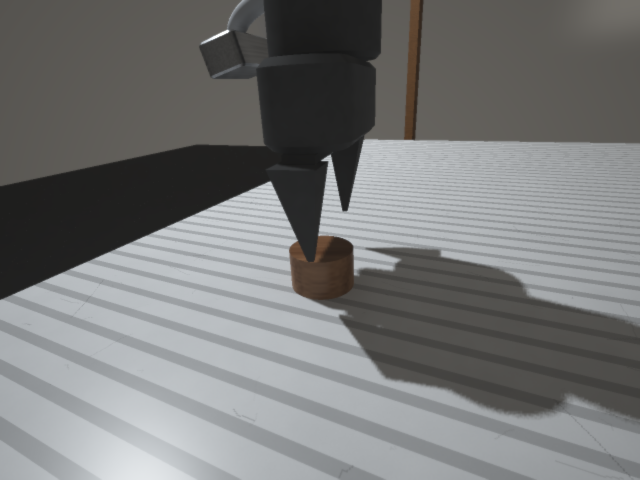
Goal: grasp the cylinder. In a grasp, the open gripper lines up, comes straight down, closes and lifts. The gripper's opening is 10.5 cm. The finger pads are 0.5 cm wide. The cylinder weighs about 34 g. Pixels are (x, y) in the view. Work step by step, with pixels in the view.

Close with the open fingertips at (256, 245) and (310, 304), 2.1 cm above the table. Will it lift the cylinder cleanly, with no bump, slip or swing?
Way in: clear.
Between the pads: nothing. They close 0.8 cm to the side of it.
Answer: No.
